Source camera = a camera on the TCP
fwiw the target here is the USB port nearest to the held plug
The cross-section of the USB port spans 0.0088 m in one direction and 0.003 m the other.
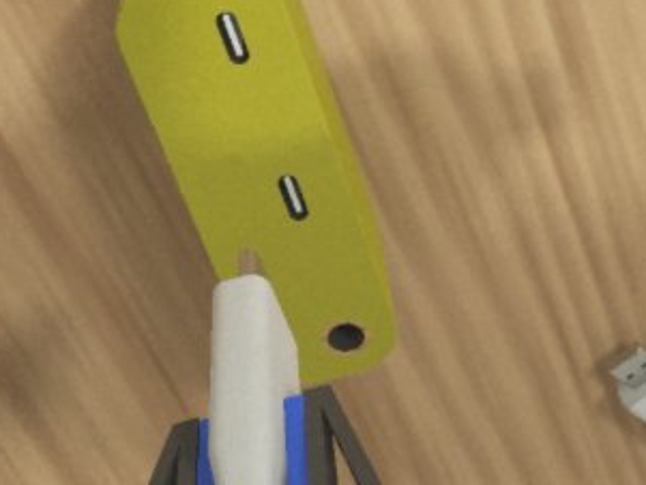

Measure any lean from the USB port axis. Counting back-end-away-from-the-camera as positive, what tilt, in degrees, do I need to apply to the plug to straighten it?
-4.2 degrees
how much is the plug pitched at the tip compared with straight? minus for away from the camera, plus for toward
+4.2°
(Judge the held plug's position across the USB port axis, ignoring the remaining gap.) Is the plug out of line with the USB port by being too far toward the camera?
Yes
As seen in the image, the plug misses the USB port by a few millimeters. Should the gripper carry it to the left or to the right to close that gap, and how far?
To the right, 5.7 mm
